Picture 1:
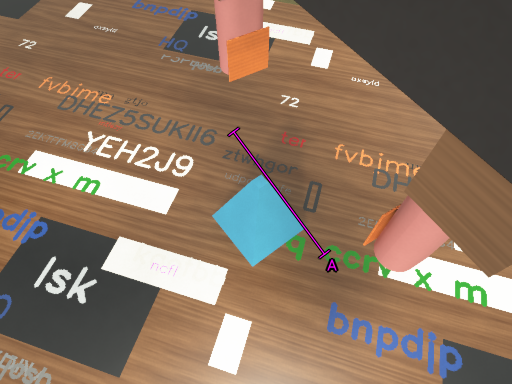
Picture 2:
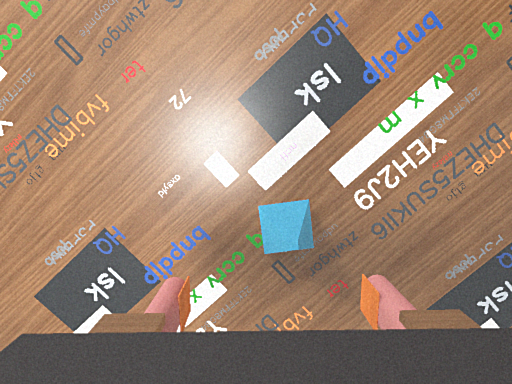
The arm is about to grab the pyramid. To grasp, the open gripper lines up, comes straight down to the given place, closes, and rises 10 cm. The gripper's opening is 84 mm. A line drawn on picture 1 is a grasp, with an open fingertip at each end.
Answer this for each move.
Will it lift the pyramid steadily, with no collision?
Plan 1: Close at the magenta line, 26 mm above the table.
Yes
